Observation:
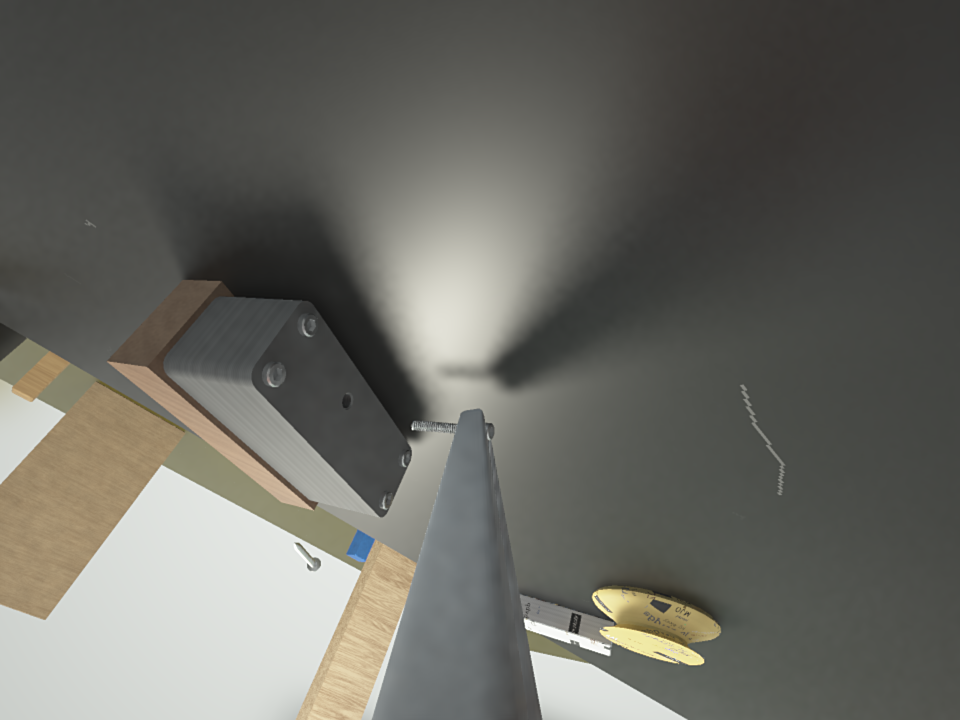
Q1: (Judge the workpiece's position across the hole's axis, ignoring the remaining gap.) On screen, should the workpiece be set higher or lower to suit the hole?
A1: higher

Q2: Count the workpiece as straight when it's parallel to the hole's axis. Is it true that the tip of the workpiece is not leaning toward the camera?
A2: Yes

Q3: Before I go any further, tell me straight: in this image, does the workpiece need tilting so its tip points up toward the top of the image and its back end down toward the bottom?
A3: Yes

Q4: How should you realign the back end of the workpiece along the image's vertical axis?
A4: Tilt it down

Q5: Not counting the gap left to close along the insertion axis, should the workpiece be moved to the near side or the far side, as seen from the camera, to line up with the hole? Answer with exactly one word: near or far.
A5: near

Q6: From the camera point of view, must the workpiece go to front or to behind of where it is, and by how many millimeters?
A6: To front, 7 mm
